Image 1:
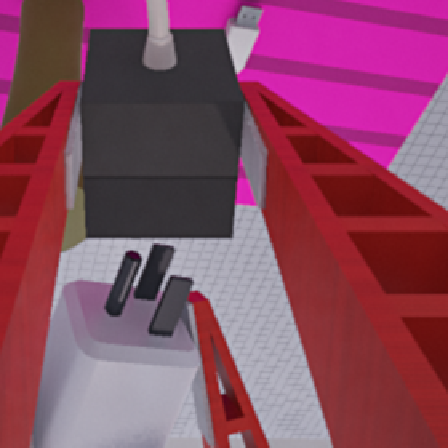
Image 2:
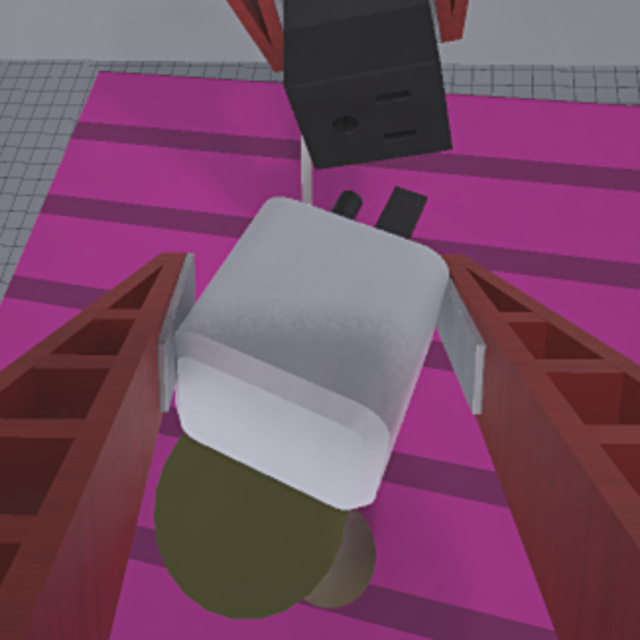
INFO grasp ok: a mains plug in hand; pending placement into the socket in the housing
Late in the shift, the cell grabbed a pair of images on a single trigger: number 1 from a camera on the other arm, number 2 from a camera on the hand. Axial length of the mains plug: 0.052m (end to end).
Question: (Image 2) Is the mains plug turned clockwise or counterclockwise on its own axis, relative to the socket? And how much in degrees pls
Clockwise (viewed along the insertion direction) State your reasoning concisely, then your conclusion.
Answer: Across its tip, its midline runs from [341, 194] to [421, 222]
Matched to the socket, that would run from [341, 202] to [422, 213]
So it's rolled about 15° clockwise
=> 15° clockwise
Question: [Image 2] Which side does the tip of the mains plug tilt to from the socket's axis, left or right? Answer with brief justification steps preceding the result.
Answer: Tip at [380, 208]
50 mm back along its center line: [270, 425]
If it were straight, that would be at [407, 487]
The difference has a component of 127.8 px left
At about 6.8 px/mm, that's 127.8 / 6.8 = 18.8 mm
Its back end leans asin(18.8 / 50) = 22° that way, so its tip points right
=> right
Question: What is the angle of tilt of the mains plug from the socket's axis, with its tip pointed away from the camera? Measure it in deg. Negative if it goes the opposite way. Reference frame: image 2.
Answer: 16
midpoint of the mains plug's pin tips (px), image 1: [155, 257]
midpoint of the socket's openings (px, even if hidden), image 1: [157, 190]
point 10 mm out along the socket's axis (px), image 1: [156, 222]
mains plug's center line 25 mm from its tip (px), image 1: [121, 344]
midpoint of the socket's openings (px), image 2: [372, 121]
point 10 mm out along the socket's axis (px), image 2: [376, 158]
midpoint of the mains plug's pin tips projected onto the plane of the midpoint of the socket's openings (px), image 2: [372, 121]
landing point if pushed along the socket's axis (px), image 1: [157, 190]
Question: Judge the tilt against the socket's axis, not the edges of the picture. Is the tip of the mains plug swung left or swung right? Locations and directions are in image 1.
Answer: It's swung right.
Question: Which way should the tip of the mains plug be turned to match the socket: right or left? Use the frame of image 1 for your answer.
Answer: Left
